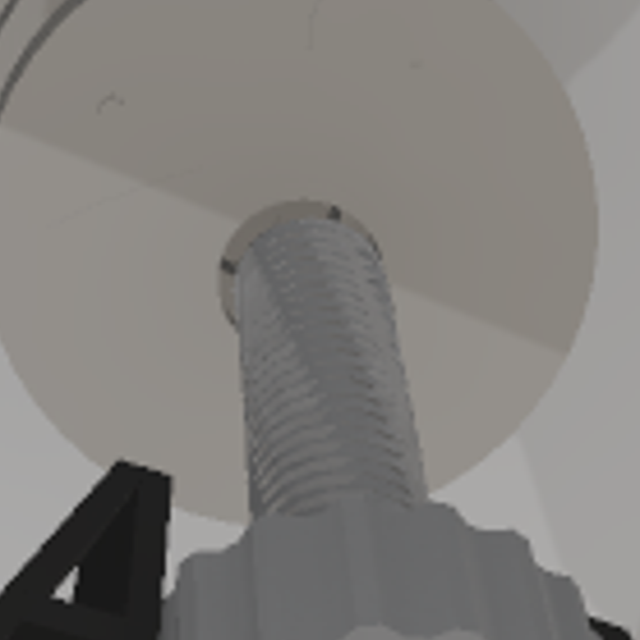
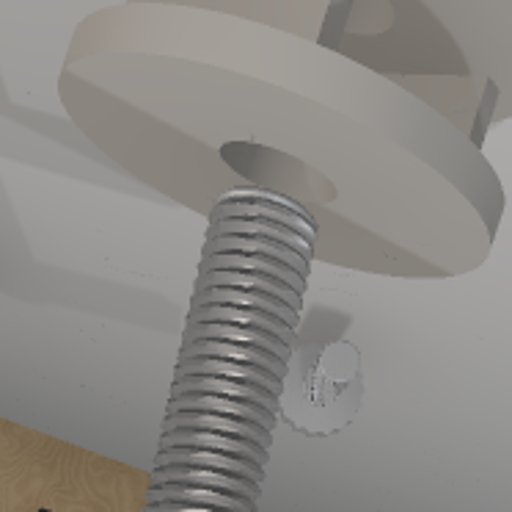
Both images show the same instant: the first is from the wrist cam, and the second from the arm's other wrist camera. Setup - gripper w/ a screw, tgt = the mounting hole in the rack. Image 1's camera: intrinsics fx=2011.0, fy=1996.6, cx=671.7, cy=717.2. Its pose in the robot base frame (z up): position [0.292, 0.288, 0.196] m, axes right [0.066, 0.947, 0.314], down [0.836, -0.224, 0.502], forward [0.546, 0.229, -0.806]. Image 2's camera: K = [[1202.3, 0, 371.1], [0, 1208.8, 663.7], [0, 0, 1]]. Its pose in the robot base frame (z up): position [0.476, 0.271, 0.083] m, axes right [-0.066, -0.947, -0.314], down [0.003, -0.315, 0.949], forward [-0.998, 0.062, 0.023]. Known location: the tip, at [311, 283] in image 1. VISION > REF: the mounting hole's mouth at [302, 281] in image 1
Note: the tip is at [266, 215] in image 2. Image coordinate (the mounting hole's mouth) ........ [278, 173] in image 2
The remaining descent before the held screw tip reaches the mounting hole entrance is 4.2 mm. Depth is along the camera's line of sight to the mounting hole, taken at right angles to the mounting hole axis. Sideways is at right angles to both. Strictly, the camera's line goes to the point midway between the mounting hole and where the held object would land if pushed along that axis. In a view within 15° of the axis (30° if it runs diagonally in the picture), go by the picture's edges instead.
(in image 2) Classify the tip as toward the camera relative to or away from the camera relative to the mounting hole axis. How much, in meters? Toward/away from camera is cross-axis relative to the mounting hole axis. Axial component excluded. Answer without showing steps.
0.0012 m away
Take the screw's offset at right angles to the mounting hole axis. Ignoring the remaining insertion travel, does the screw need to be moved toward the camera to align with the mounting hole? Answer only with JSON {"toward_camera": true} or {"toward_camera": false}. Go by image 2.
{"toward_camera": true}
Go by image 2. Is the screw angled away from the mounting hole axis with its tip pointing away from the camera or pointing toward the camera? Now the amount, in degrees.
11° away
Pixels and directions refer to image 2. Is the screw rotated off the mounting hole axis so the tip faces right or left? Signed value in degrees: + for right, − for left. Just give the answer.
-5
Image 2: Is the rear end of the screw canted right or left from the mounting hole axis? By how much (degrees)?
5° right
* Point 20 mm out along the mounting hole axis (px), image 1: [348, 371]
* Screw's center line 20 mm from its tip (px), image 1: [329, 422]
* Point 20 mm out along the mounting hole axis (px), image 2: [220, 353]
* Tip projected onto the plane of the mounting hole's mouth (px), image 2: [278, 177]
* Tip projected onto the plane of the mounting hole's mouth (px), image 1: [302, 266]
